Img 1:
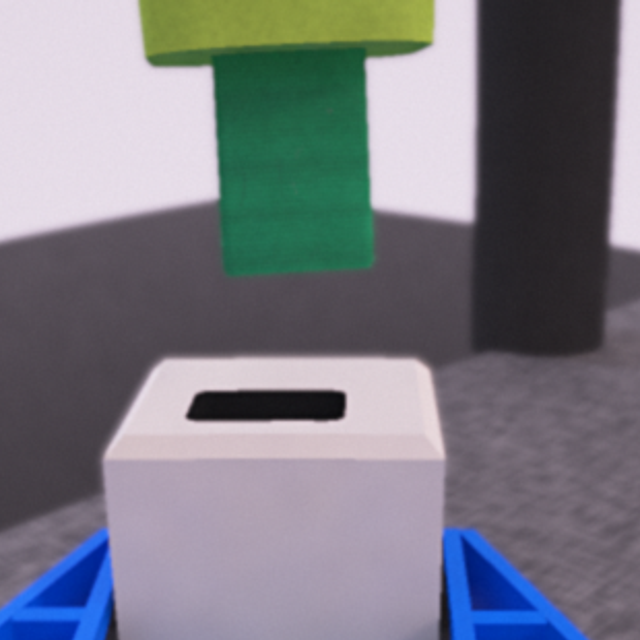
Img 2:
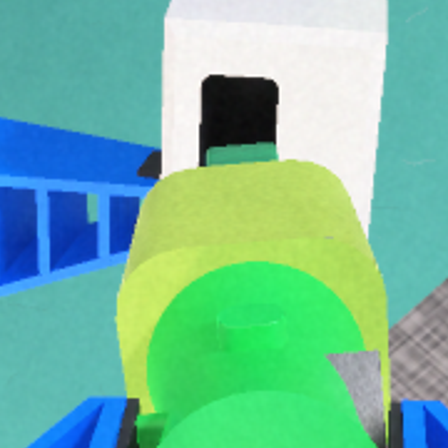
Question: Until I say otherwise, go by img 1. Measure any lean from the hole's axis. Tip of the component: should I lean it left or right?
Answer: Left.

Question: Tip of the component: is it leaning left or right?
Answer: Right.

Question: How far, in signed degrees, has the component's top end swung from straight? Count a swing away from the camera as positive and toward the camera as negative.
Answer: +6°

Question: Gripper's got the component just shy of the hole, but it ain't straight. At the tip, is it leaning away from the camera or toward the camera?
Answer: Toward

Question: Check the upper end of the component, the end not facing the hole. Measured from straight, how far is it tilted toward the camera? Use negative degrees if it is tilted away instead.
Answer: -6°

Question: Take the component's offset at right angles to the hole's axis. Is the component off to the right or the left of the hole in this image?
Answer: The right

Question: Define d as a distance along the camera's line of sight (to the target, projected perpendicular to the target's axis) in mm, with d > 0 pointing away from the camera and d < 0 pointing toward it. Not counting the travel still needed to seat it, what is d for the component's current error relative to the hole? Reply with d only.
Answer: 2

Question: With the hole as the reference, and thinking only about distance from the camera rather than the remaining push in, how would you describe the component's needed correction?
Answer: Closer to the camera

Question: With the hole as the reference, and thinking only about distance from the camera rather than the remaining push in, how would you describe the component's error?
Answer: Further from the camera than the target
